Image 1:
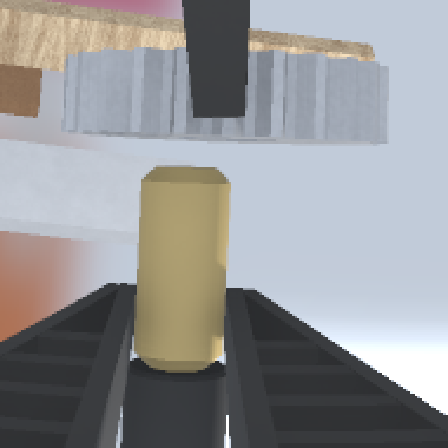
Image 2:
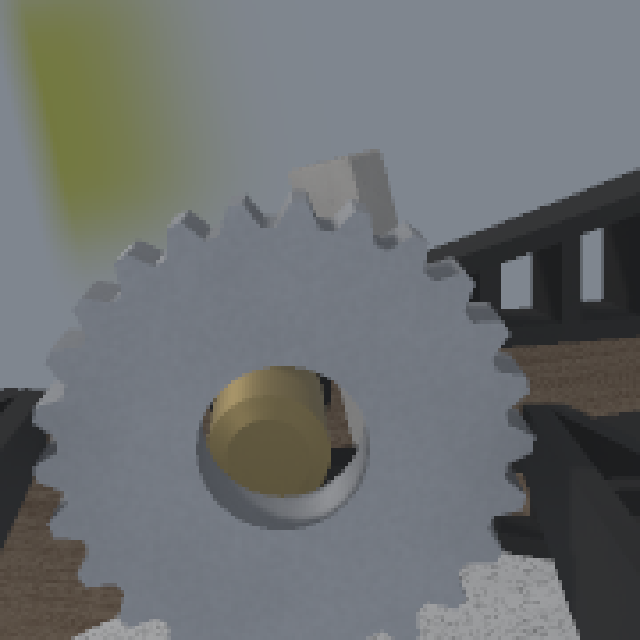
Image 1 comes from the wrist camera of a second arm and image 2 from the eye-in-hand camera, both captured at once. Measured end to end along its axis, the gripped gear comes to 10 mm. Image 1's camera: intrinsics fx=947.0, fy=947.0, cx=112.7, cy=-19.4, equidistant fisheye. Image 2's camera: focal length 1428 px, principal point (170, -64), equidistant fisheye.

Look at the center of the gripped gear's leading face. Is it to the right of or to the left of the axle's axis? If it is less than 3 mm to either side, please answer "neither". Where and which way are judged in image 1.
Right
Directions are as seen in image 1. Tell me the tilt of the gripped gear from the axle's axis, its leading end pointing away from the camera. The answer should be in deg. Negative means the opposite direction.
-1
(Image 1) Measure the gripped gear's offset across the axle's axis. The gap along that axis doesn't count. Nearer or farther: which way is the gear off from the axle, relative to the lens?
Nearer
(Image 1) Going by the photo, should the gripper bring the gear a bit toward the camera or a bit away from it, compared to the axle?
A bit away from the camera, 1 mm.
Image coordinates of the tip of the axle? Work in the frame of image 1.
(186, 167)
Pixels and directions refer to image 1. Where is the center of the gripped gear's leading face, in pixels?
(224, 139)
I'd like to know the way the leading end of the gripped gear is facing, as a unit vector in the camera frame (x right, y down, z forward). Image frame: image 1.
[-0.05, 0.98, -0.18]
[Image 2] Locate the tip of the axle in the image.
(268, 459)
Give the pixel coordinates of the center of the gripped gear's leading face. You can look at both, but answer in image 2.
(283, 421)
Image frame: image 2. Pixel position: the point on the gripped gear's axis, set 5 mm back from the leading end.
(283, 435)
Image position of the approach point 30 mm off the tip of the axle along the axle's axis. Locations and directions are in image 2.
(266, 573)
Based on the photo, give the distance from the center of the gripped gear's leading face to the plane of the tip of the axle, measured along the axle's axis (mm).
4 mm
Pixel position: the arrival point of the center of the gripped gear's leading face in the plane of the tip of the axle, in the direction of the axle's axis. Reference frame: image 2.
(283, 411)
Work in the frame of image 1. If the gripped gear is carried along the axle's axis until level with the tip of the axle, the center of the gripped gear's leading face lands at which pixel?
(223, 168)
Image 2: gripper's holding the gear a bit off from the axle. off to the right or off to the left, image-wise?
to the right
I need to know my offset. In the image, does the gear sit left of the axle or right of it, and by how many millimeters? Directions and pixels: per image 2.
Right of it, 1 mm
